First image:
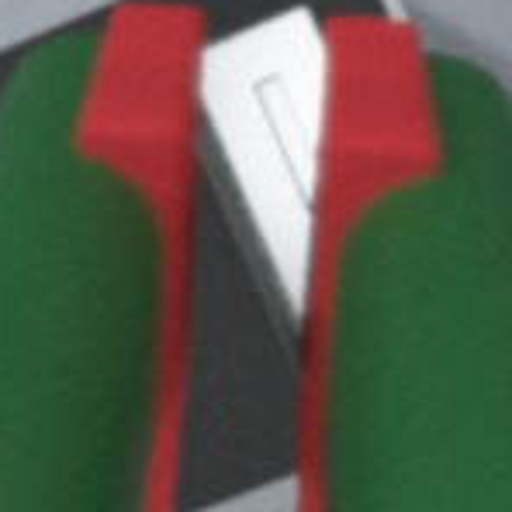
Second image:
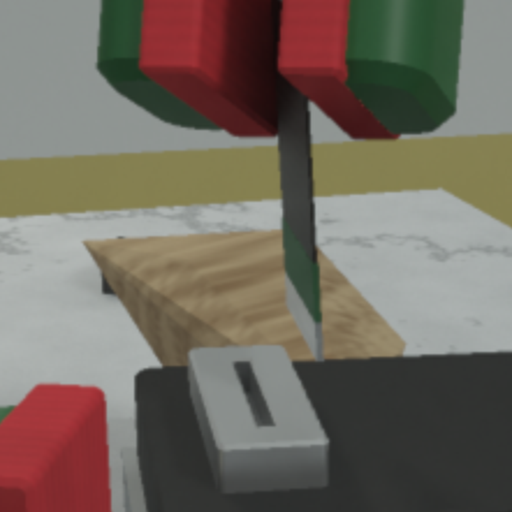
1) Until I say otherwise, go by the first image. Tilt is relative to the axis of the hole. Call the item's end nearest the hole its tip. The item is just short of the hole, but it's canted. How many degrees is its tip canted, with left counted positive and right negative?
+4°
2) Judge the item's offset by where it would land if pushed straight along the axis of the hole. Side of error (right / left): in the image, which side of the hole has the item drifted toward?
Left
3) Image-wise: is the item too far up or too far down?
Too far down
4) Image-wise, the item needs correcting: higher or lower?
Higher
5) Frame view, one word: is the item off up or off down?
down
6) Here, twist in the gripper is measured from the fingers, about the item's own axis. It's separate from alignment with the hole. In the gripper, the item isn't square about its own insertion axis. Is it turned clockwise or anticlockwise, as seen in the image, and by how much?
anticlockwise, 27°
